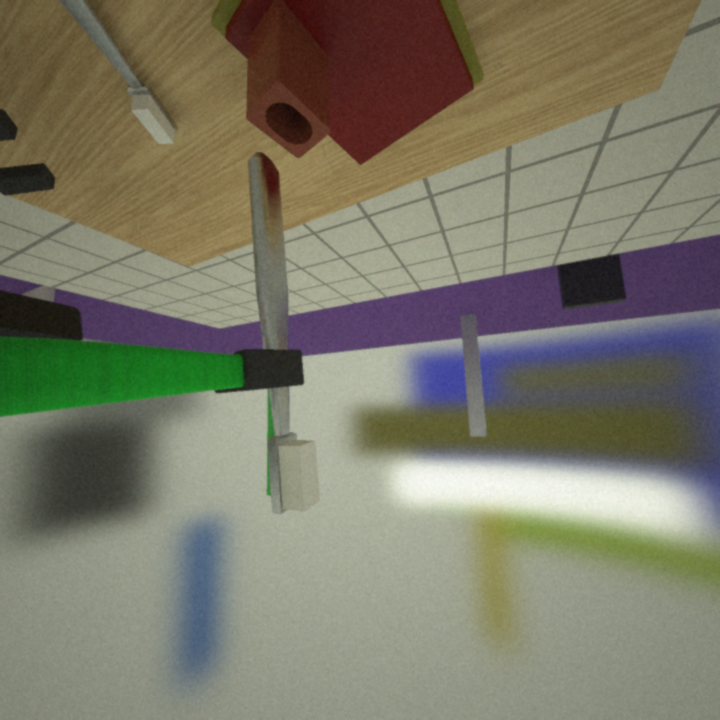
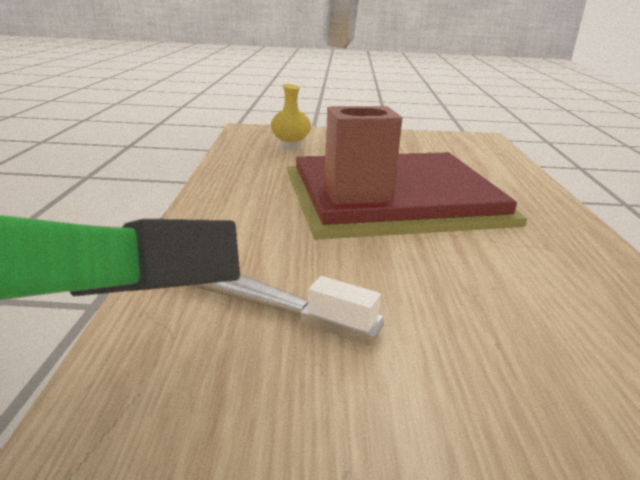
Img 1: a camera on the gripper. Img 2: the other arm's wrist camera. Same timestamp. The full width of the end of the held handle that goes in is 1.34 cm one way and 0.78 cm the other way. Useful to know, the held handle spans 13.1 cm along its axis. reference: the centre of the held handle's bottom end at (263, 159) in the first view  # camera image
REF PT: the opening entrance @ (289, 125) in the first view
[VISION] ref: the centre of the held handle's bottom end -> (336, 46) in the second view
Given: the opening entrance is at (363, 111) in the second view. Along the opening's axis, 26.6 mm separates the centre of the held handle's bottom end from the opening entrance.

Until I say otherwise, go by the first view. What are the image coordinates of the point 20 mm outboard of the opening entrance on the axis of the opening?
(289, 166)
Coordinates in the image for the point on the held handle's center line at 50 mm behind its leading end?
(272, 285)
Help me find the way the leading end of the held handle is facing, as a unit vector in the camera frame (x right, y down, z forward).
[-0.09, -0.99, 0.07]
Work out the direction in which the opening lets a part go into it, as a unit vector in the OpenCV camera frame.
[-0.03, -0.99, 0.14]
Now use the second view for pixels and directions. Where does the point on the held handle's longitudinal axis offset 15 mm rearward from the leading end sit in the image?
(341, 7)
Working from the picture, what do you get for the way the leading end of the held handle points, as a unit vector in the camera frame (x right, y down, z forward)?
[-0.12, 0.89, 0.44]
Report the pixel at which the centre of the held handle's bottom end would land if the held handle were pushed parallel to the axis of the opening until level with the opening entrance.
(333, 111)
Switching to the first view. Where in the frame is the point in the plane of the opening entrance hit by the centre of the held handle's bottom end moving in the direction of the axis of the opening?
(264, 99)
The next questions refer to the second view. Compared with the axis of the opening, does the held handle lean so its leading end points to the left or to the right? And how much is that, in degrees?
Left, 5°
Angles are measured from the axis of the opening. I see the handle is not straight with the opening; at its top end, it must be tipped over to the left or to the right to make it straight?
It must be tipped to the left.
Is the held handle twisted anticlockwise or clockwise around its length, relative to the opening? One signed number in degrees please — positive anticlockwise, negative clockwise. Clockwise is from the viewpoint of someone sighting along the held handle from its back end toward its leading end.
-12
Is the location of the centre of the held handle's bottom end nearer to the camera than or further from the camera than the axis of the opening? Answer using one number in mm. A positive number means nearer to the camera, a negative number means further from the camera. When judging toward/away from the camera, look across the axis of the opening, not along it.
2
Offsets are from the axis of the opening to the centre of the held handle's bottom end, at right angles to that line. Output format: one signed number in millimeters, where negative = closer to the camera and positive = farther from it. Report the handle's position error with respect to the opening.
-2
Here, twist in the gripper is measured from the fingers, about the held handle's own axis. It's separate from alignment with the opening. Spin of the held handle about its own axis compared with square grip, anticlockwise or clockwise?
Clockwise
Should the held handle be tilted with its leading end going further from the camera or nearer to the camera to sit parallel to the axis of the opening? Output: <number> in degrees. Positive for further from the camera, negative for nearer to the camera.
1
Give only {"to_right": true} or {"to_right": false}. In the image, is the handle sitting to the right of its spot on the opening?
{"to_right": false}
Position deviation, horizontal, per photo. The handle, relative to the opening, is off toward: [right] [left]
Left
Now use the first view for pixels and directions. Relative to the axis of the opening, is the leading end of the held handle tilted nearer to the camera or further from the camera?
Nearer
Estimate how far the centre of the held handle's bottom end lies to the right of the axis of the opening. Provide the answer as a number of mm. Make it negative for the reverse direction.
-10
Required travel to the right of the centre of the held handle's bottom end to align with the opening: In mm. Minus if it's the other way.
10
